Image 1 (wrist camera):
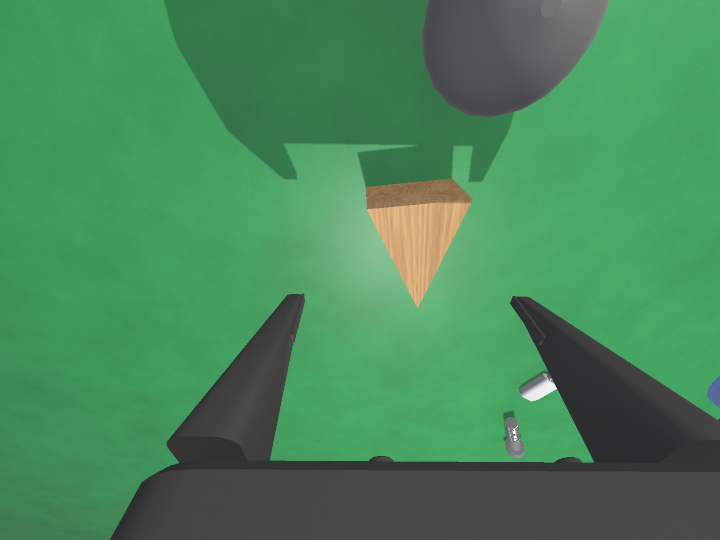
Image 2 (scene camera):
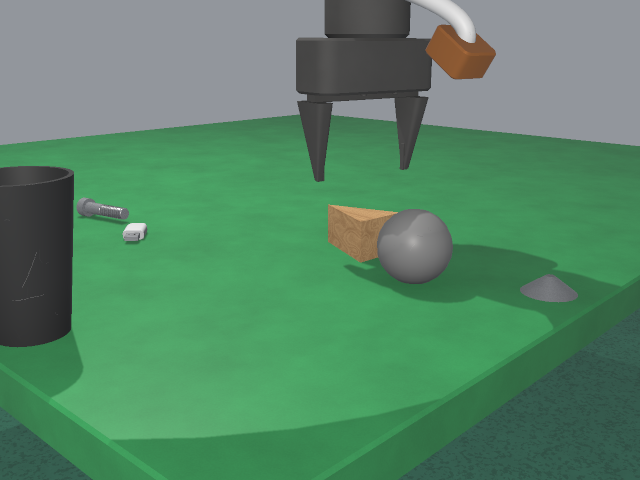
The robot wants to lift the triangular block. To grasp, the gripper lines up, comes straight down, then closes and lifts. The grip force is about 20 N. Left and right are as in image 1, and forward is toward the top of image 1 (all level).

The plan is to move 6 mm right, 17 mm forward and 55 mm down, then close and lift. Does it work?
Yes.

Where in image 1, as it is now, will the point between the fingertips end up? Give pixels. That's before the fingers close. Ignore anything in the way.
[407, 211]

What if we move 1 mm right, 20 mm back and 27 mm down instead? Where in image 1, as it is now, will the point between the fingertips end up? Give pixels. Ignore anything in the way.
[398, 295]

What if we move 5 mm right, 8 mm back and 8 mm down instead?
[415, 300]

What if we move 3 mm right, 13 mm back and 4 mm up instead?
[413, 326]

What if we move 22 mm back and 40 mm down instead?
[394, 284]
